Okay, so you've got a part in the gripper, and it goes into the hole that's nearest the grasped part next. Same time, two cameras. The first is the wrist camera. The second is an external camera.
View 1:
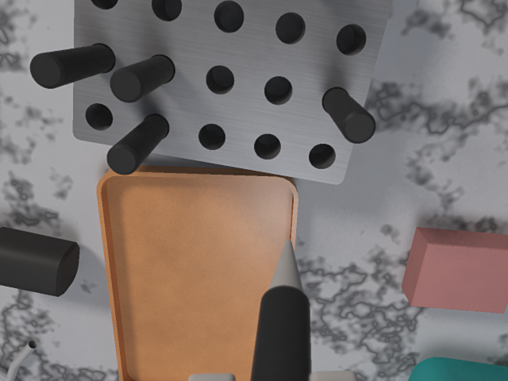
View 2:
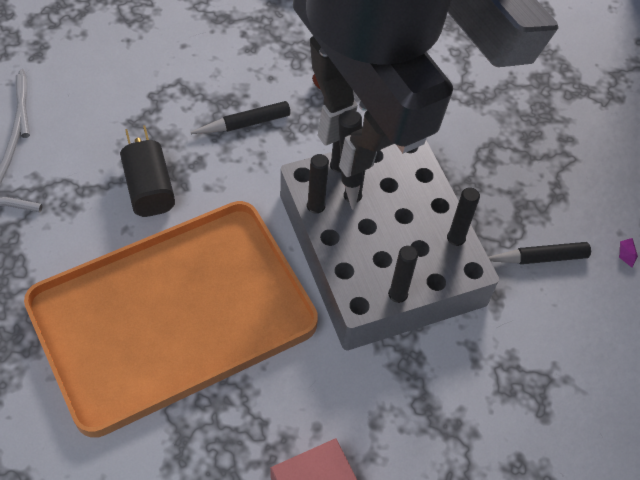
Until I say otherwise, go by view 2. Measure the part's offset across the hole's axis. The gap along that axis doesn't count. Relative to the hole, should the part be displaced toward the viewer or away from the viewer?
Away from the viewer
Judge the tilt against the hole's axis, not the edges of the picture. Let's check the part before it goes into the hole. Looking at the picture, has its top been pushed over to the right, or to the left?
Left
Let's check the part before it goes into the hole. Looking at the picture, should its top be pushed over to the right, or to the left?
Right
